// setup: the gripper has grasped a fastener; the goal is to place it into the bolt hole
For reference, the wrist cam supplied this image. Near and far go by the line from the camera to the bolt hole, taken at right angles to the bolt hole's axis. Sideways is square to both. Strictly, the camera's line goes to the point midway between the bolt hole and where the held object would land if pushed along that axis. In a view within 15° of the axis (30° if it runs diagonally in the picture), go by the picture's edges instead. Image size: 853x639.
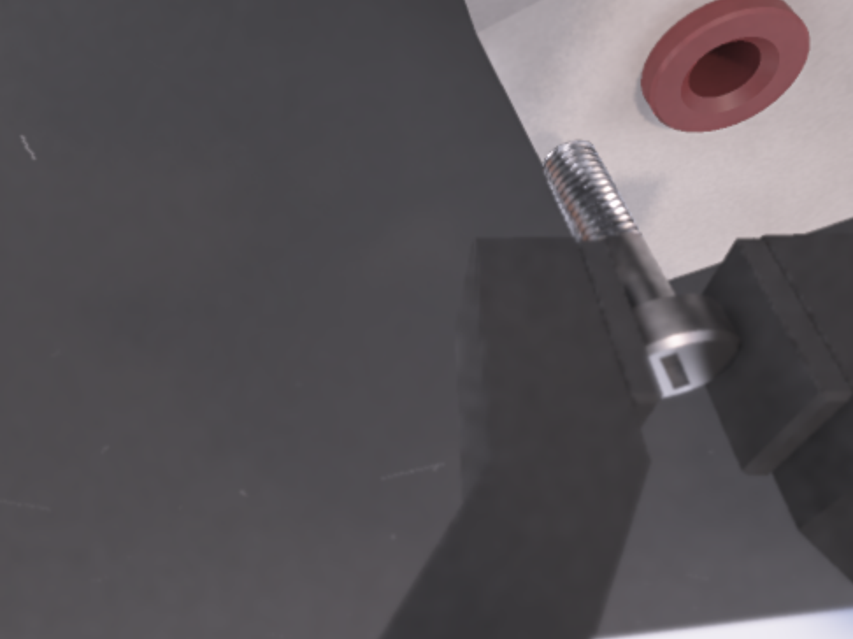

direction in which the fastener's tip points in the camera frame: [-0.12, -0.77, 0.63]
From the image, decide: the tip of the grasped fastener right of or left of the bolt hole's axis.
left
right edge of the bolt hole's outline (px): (765, 58)
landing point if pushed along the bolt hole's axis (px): (558, 135)
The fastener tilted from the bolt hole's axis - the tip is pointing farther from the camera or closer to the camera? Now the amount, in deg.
closer, 5 deg
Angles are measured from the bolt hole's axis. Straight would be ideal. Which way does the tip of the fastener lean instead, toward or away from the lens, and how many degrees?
Toward the lens, 5°
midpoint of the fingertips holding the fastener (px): (644, 284)
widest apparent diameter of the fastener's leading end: 56 px
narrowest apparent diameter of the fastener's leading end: 33 px
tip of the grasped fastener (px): (568, 158)
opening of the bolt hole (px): (729, 77)
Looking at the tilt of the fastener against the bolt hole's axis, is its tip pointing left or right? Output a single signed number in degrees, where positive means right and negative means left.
-2
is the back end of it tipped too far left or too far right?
right
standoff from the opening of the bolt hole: 0.39 cm
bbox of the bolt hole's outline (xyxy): [693, 47, 766, 104]
